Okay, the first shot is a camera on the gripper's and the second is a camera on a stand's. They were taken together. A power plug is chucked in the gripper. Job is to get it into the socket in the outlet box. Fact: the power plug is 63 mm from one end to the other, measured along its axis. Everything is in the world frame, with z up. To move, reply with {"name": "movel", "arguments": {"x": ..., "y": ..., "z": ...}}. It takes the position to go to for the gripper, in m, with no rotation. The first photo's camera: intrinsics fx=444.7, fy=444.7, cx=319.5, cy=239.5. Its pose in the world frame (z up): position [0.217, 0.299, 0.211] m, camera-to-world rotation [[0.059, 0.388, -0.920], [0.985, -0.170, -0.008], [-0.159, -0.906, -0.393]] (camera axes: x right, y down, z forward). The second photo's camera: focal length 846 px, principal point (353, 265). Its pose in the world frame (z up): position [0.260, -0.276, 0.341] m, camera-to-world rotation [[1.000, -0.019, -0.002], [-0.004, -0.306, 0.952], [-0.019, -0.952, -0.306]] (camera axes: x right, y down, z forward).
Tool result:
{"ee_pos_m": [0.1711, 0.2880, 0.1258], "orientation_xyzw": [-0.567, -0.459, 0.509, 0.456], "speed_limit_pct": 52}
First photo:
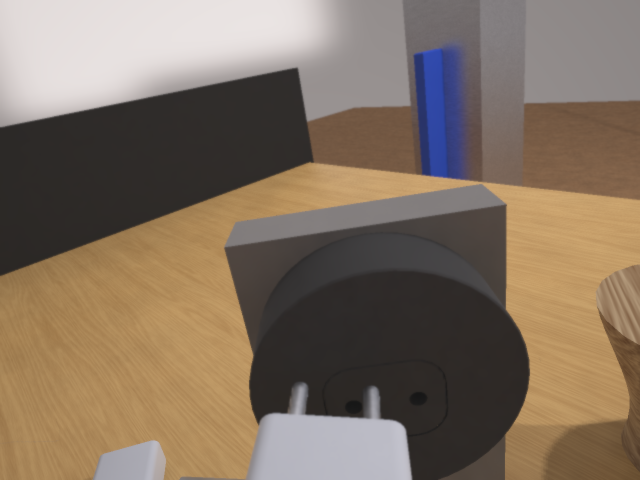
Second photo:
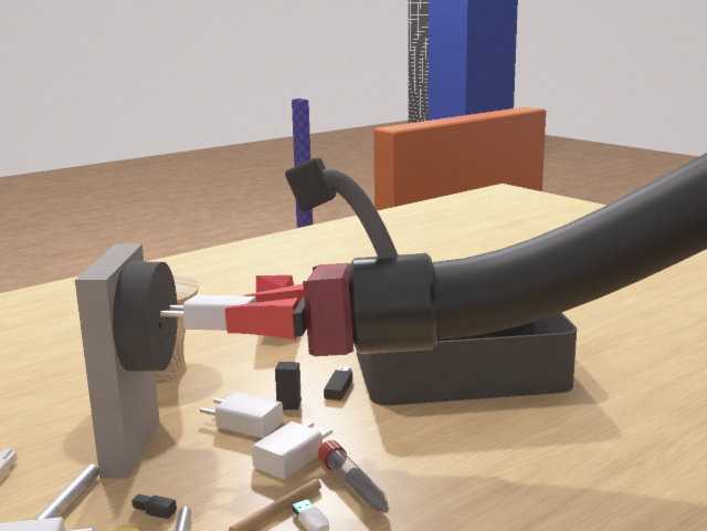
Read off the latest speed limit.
52%
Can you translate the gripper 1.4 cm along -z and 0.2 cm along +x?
{"name": "movel", "arguments": {"x": 0.1731, "y": 0.2880, "z": 0.1118}}
